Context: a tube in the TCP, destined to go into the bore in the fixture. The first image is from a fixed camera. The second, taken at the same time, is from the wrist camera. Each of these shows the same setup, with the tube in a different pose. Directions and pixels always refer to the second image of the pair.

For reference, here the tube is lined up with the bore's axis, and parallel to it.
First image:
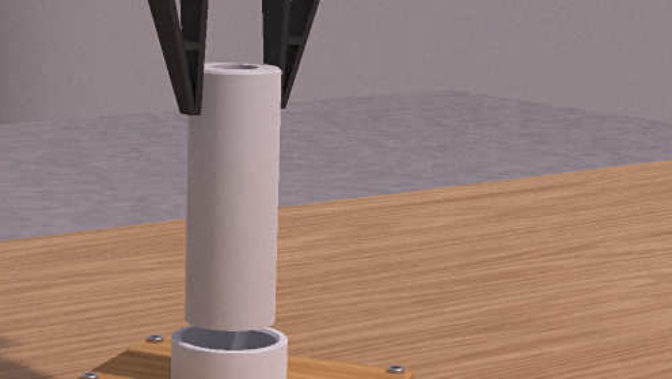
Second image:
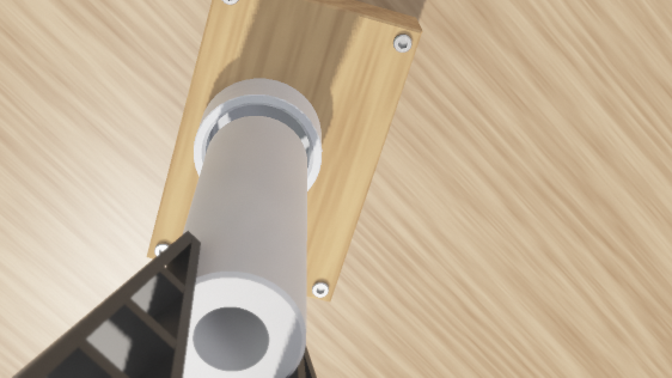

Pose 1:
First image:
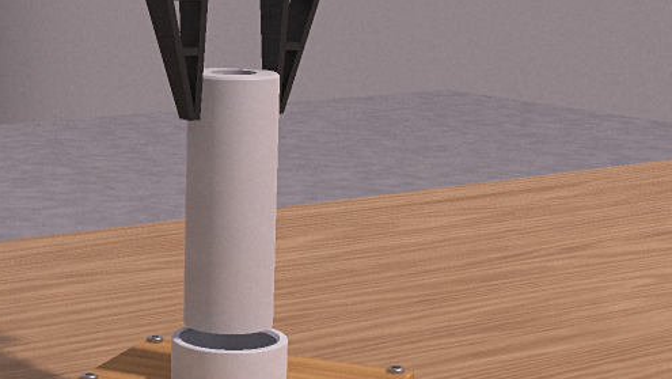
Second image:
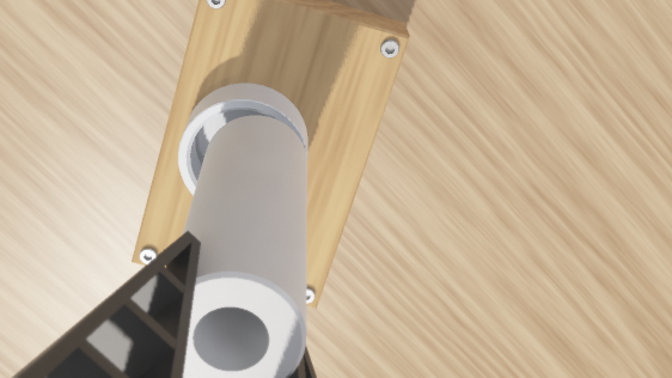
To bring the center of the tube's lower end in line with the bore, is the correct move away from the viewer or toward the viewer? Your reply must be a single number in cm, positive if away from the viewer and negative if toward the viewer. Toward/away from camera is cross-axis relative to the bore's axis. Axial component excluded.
0.17
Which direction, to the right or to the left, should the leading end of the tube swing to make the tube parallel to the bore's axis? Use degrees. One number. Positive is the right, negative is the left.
0
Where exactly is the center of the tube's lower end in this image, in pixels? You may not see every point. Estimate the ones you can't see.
(256, 162)
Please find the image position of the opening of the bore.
(242, 160)
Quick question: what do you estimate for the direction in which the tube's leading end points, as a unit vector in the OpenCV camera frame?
[-0.01, -0.32, 0.95]

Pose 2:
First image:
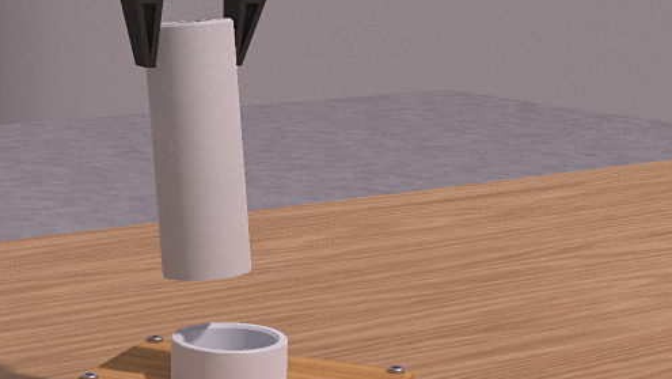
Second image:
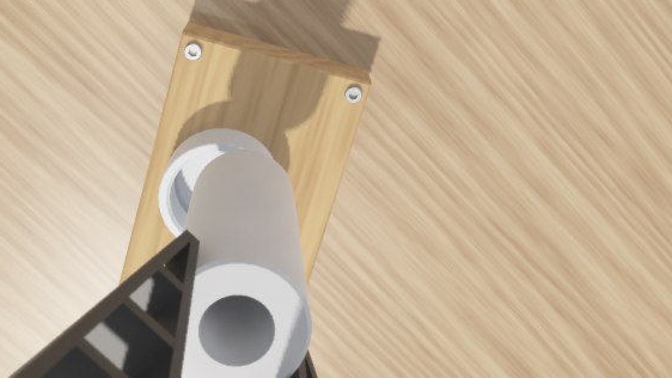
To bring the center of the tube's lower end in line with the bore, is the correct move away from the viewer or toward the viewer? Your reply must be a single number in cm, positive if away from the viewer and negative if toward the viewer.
1.13
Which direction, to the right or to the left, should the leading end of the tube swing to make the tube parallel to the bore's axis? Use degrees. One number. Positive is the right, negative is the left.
1
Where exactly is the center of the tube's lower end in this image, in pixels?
(243, 198)
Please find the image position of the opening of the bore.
(218, 200)
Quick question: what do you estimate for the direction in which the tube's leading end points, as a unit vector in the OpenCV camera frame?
[-0.08, -0.17, 0.98]

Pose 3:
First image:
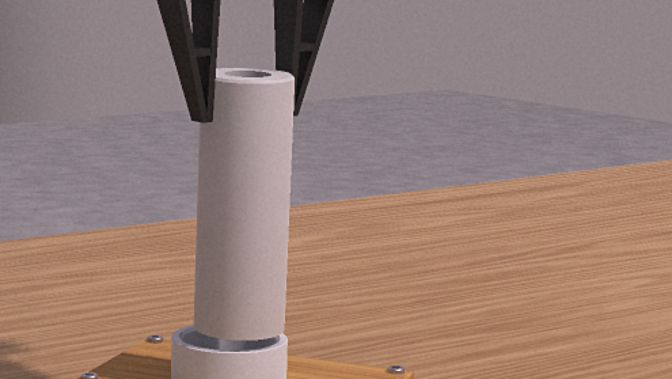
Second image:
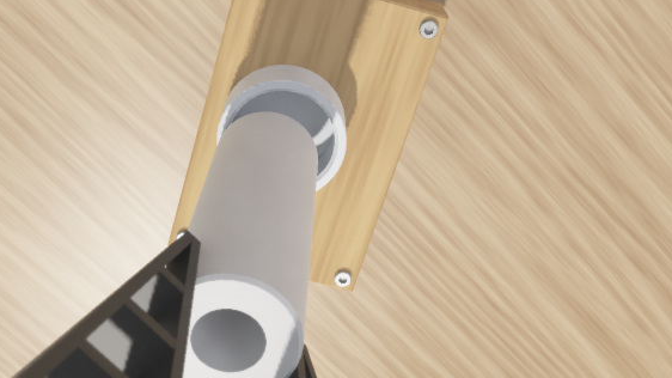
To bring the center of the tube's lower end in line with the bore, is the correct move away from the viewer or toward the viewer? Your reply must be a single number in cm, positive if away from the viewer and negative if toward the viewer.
-0.43
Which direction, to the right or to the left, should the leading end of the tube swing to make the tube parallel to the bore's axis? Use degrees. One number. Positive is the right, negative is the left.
-2
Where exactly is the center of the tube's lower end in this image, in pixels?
(266, 159)
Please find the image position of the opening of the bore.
(281, 141)
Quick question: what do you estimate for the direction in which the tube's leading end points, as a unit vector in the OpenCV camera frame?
[0.03, -0.34, 0.94]

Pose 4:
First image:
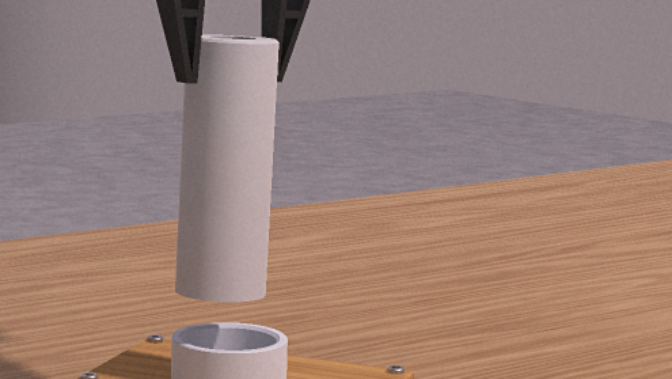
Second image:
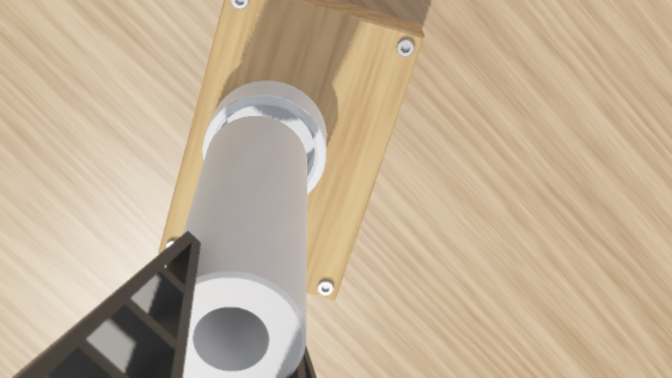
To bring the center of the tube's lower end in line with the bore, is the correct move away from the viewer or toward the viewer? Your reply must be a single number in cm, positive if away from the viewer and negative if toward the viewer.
0.32
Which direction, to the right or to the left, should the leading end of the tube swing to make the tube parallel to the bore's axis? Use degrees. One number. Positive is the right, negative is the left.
2
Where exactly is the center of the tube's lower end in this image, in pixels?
(256, 163)
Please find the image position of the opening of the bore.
(264, 153)
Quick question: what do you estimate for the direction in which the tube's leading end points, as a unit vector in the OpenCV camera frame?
[-0.01, -0.32, 0.95]
